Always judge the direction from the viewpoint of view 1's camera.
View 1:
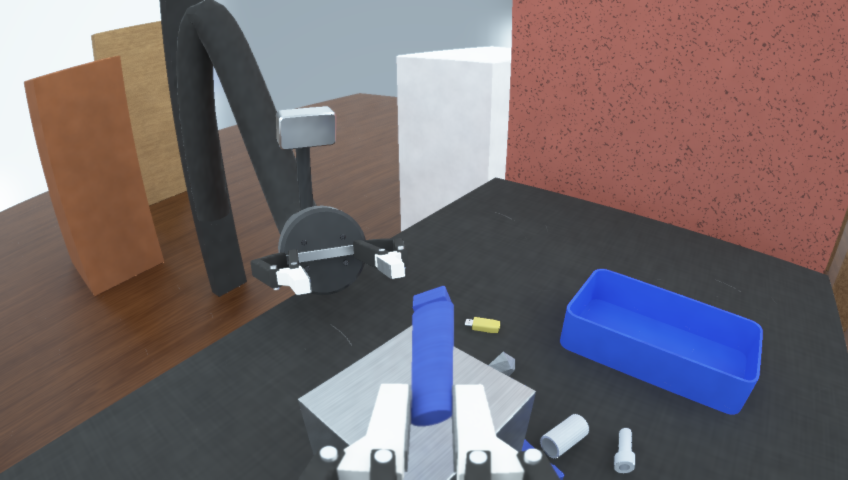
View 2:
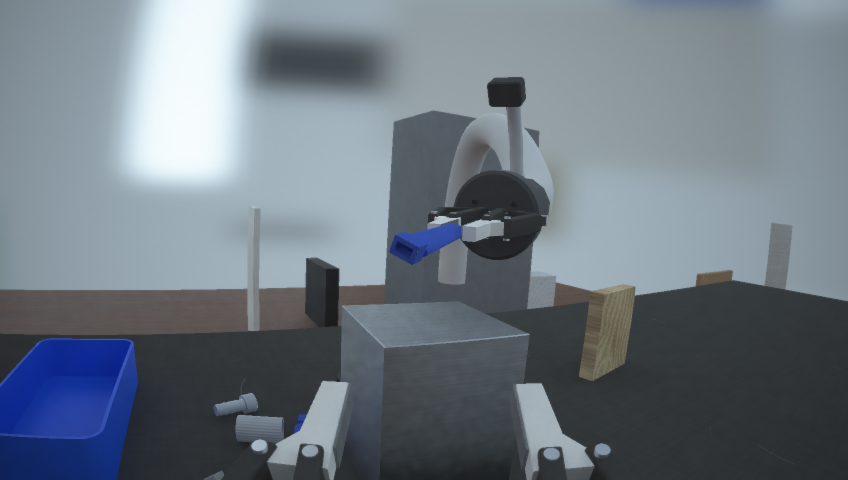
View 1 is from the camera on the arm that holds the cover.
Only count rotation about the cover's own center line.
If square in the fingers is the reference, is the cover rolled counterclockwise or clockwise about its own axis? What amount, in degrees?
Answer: counterclockwise, 22°

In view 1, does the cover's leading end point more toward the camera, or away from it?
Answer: away

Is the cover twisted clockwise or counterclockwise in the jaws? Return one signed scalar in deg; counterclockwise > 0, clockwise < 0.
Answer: 22
